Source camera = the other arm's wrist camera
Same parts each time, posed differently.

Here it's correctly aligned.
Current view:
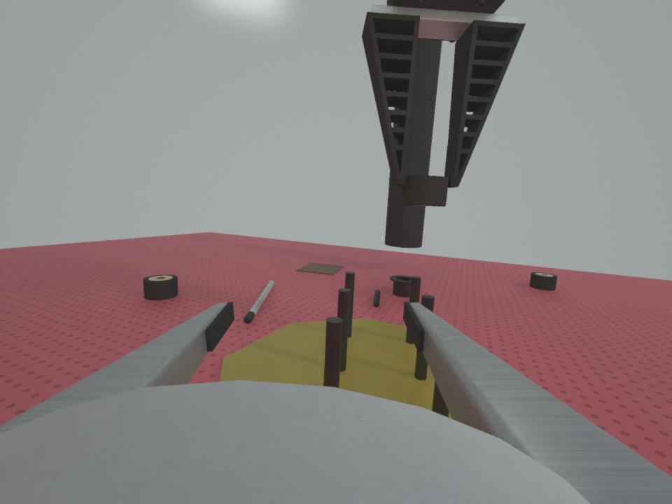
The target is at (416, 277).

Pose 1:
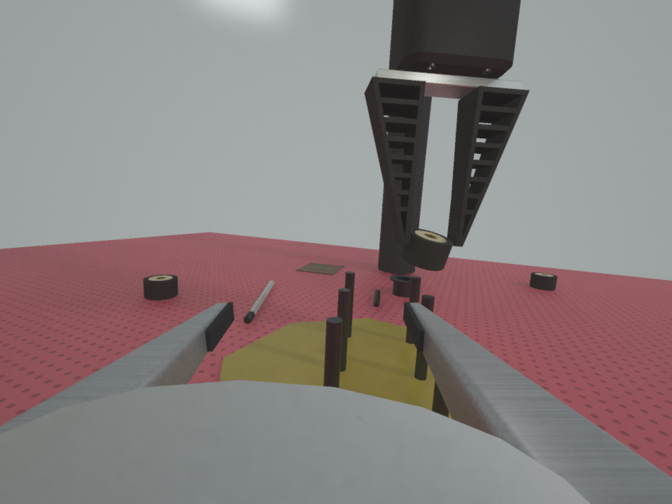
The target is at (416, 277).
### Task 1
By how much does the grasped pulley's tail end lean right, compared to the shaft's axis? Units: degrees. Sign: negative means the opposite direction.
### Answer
13

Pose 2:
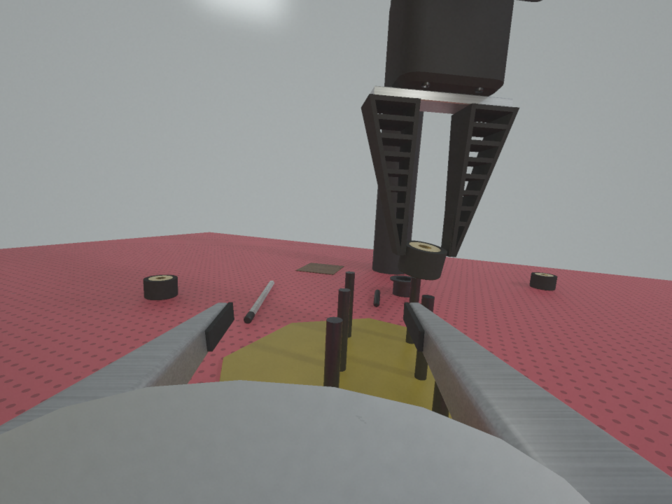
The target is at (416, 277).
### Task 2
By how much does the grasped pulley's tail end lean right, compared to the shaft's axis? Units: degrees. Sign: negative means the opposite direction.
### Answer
8

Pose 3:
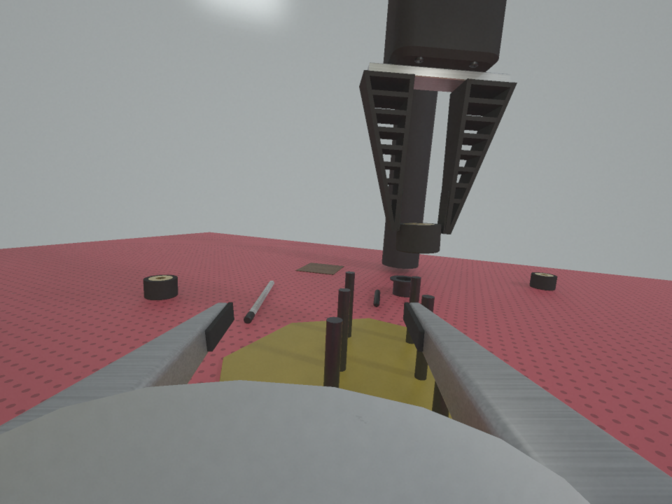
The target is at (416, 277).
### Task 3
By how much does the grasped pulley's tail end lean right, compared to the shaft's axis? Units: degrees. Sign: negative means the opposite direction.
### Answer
-2

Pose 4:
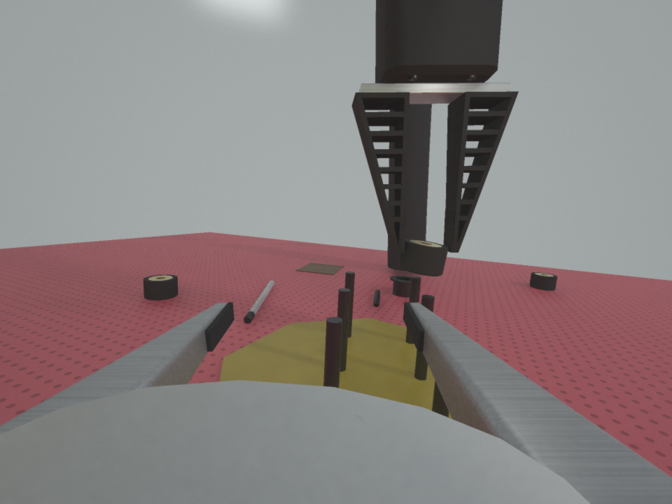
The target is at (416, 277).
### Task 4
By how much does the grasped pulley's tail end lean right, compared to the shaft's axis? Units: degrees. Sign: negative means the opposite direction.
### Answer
7

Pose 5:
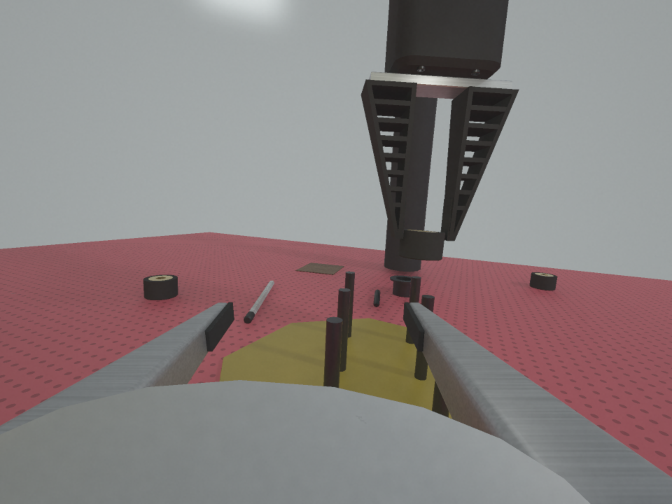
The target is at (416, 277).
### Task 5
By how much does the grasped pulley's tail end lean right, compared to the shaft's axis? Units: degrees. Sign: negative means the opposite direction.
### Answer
1

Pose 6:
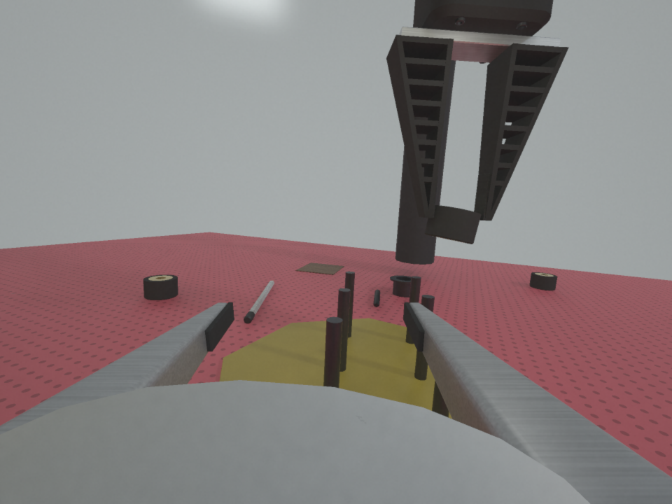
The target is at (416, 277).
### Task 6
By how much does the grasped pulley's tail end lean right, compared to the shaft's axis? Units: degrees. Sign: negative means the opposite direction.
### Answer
8

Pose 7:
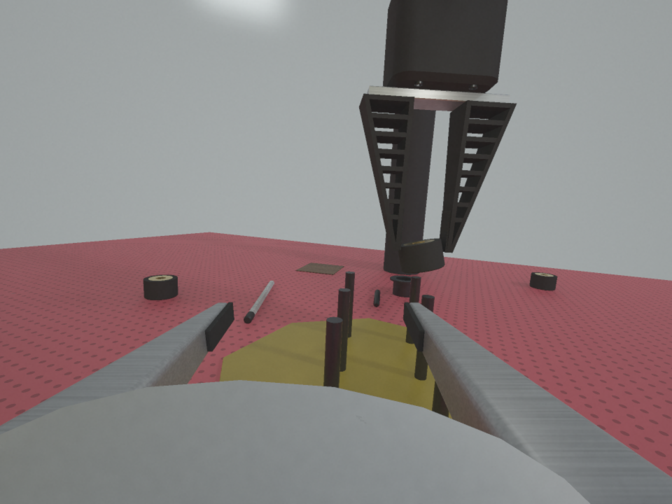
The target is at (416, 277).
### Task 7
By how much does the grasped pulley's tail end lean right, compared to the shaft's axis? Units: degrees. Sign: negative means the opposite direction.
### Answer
-14
